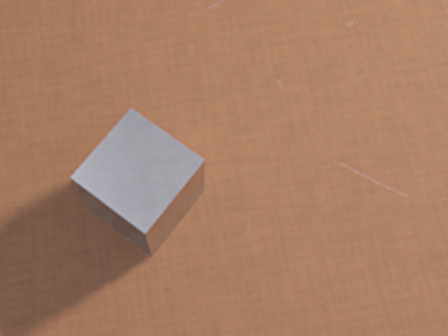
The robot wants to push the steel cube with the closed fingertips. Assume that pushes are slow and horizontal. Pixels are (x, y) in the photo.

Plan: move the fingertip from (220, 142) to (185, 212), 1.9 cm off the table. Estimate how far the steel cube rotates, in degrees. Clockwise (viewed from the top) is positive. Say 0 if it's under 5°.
46

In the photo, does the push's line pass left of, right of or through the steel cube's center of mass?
Right of it

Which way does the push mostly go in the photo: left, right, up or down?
down
